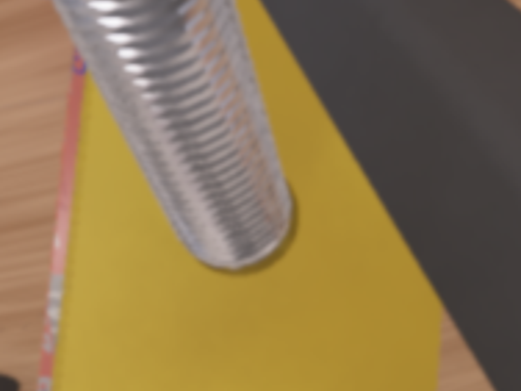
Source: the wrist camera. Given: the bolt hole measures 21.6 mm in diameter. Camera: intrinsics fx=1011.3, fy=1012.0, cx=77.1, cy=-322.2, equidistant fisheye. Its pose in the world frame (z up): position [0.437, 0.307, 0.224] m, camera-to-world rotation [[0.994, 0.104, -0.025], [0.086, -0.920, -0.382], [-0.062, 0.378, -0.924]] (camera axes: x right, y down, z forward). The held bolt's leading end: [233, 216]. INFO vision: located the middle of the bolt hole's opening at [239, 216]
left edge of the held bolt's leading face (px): [181, 225]
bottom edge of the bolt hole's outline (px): [241, 275]
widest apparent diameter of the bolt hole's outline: 122 px
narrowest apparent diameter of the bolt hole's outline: 117 px
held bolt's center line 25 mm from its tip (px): [208, 155]
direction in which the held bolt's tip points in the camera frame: [0.27, 0.78, 0.56]

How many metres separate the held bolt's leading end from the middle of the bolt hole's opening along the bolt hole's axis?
Unclear from nearly end-on: about 0.001 to 0.021 m. A side view would settle it.
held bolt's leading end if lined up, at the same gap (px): [246, 215]
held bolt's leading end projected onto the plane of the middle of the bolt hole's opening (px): [227, 217]

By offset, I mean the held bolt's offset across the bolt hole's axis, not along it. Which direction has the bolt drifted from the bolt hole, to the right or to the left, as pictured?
It has drifted to the left.

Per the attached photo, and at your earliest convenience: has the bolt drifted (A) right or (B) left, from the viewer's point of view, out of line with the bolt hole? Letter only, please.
B

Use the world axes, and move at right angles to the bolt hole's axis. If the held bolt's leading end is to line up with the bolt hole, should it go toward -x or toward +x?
+x

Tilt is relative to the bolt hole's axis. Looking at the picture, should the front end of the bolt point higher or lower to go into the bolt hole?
higher

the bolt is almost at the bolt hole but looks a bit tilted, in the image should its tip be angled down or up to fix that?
its tip should be angled up.

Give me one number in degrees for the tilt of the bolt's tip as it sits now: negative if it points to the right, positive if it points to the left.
-17°

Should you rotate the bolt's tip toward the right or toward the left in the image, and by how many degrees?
Toward the left, 17°

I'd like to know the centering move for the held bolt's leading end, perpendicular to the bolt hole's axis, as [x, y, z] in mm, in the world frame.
[2.1, 0.2, -0.2]

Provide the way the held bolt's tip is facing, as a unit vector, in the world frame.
[0.34, -0.91, -0.24]

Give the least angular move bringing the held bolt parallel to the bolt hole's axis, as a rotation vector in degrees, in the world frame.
[20, 12, -16]
